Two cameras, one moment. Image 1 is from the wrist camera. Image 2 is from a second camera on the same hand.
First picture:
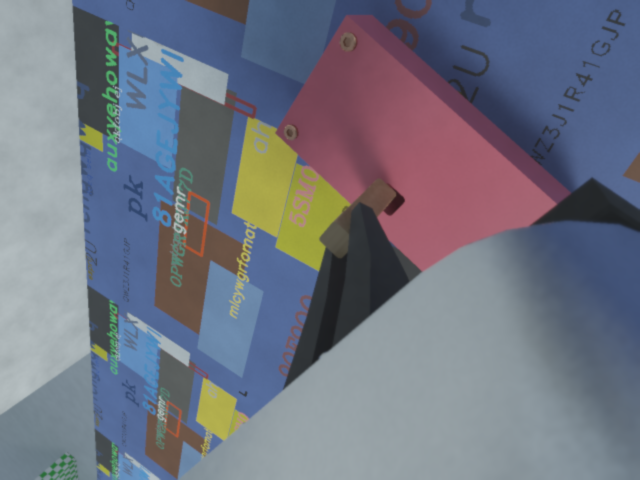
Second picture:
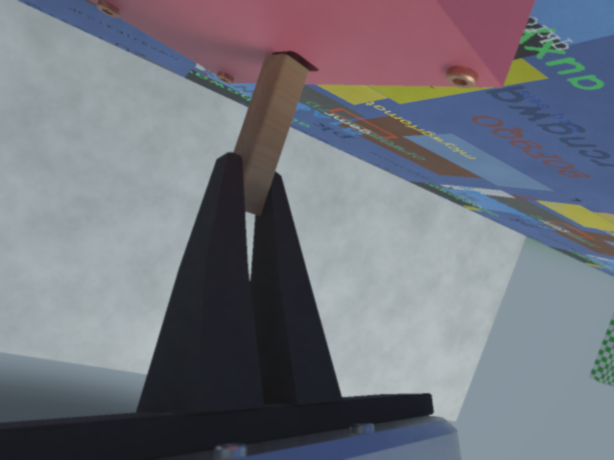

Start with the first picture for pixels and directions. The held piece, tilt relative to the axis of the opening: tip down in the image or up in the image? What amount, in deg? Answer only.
up, 1 degree
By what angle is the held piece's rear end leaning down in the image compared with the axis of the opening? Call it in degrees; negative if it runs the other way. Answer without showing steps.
1
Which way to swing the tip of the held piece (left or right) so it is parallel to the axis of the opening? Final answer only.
right
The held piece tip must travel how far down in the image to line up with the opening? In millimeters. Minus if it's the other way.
2
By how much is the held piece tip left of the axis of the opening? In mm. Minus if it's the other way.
3
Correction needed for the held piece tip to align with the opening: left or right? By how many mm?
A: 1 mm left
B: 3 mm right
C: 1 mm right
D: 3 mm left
B
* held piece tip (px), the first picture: [380, 193]
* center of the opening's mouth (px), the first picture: [388, 199]
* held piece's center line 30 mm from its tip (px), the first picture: [348, 228]
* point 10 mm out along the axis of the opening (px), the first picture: [378, 209]
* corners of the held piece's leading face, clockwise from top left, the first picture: [378, 176], [397, 193], [382, 210], [364, 193]
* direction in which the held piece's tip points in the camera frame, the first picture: [0.43, -0.43, 0.79]
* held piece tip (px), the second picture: [287, 63]
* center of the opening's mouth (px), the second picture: [295, 61]
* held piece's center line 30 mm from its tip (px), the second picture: [249, 176]
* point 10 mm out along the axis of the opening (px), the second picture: [281, 100]
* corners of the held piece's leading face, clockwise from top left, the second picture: [263, 56], [285, 53], [310, 71], [288, 73]
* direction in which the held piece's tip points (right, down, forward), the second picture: [0.32, -0.95, 0.00]
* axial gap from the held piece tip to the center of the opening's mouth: 0 mm
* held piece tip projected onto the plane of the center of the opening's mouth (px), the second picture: [287, 62]
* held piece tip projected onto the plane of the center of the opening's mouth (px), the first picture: [380, 193]
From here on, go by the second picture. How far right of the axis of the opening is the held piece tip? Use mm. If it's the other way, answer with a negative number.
-2
